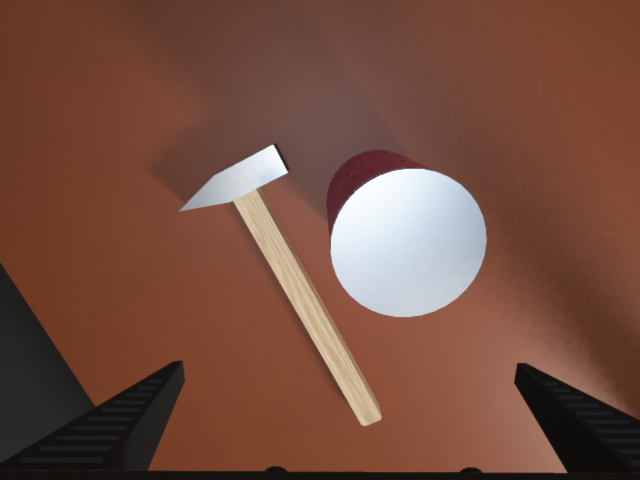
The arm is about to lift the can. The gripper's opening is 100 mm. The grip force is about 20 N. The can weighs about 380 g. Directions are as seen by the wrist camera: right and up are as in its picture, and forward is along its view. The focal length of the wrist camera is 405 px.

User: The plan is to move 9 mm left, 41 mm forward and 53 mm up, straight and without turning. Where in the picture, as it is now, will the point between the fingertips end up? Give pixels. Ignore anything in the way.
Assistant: [320, 206]

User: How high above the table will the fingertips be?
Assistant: 134 mm

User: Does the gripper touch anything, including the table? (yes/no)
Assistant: no

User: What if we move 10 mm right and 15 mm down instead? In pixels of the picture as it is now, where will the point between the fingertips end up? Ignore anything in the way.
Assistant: [381, 421]

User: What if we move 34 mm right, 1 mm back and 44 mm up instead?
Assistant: [463, 227]

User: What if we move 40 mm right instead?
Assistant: [481, 371]

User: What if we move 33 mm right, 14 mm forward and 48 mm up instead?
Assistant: [445, 216]
